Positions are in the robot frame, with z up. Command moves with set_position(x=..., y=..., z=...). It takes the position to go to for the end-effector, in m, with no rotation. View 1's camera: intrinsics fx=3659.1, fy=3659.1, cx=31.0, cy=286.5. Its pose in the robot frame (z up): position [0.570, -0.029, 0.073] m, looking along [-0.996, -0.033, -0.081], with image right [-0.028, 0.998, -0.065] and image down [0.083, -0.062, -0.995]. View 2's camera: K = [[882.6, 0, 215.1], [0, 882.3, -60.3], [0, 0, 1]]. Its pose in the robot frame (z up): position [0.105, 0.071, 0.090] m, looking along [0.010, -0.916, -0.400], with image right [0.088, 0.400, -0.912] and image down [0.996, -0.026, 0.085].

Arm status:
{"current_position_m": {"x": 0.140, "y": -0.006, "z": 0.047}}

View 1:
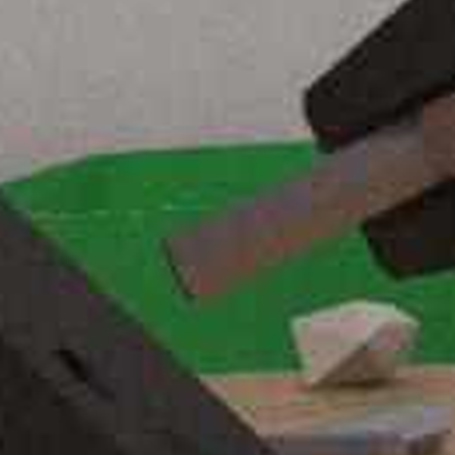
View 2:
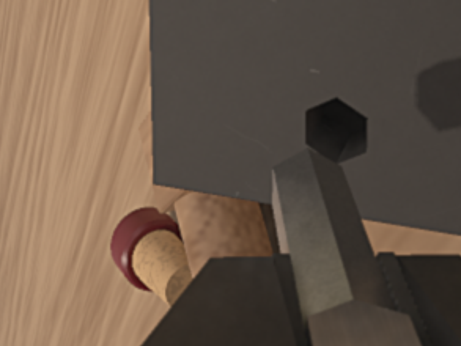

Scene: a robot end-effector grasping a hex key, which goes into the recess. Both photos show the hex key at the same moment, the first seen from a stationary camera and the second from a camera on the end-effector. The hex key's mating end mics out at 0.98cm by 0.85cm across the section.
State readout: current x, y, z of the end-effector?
{"x": 0.140, "y": -0.006, "z": 0.047}
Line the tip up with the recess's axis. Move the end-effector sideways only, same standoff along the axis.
set_position(x=0.140, y=-0.006, z=0.047)
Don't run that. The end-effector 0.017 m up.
set_position(x=0.140, y=-0.006, z=0.064)
